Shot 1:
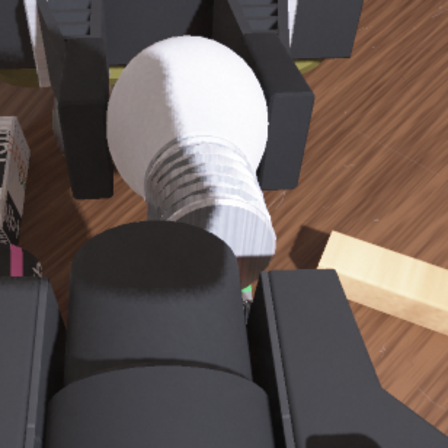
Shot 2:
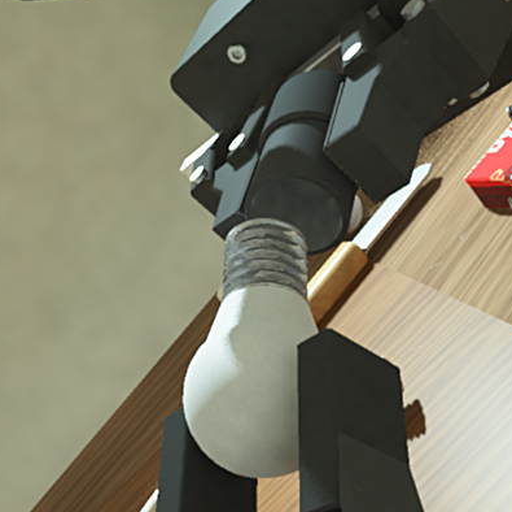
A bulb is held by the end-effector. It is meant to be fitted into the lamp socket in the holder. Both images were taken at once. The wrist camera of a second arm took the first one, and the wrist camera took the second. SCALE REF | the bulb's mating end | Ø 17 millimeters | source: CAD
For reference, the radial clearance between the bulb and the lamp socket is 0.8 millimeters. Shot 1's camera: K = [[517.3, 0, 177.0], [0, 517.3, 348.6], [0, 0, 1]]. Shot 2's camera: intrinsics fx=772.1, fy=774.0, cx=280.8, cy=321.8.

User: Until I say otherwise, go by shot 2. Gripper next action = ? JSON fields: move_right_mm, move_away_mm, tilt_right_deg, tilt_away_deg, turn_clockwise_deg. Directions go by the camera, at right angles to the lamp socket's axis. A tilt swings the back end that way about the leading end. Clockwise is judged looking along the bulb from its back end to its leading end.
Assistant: {"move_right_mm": 4.2, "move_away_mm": -6.7, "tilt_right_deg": -13, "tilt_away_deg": -5, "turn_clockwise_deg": 0}
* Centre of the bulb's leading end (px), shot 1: [214, 255]
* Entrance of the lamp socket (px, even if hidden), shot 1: [155, 274]
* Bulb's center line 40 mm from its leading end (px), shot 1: [184, 116]
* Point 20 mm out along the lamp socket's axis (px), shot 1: [151, 163]
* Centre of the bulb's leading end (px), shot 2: [266, 244]
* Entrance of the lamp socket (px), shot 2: [296, 216]
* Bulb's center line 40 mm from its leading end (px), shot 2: [263, 421]
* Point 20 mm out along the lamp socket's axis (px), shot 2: [275, 287]
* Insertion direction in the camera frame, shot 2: [0.20, -0.73, 0.66]
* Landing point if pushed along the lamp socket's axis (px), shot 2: [268, 234]
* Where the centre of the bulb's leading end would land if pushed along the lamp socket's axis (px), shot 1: [216, 273]
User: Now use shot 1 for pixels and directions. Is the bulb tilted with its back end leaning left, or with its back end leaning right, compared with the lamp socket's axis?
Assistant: Left
